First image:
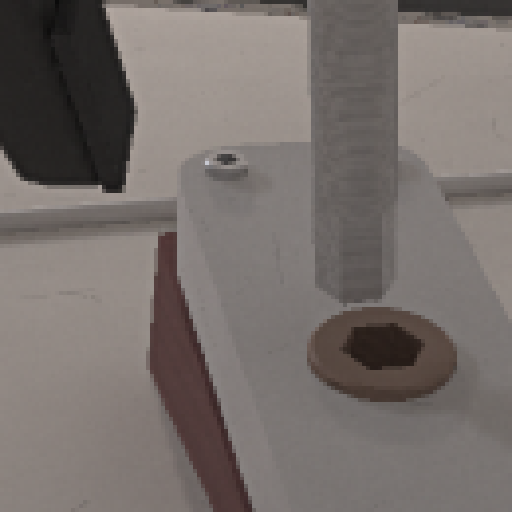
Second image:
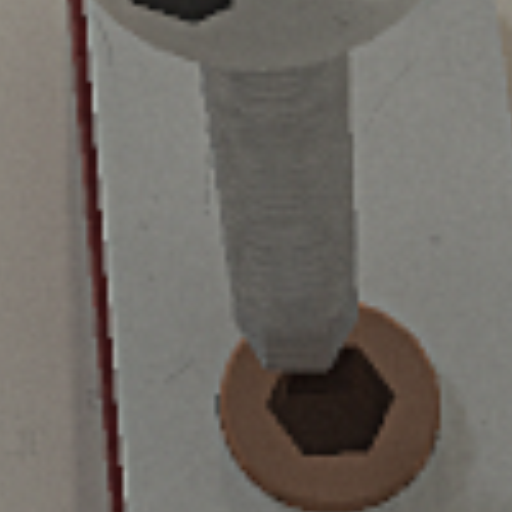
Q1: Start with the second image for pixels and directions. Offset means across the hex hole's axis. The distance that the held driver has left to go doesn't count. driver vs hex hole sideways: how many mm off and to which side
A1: 3 mm, left

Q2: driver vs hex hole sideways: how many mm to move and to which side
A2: 3 mm, right

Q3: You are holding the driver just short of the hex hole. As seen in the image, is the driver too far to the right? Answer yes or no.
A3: No

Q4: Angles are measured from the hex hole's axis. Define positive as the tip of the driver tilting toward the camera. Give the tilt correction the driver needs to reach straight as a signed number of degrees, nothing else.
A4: 2

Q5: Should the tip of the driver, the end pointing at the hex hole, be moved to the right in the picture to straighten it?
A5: No

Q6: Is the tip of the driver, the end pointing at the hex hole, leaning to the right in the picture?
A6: Yes

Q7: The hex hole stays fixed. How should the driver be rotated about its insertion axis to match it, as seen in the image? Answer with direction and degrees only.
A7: counterclockwise 4 degrees

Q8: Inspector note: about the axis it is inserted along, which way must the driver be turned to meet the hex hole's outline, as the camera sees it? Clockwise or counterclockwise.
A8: counterclockwise

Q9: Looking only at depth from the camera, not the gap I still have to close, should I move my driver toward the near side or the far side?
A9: Toward the near side.
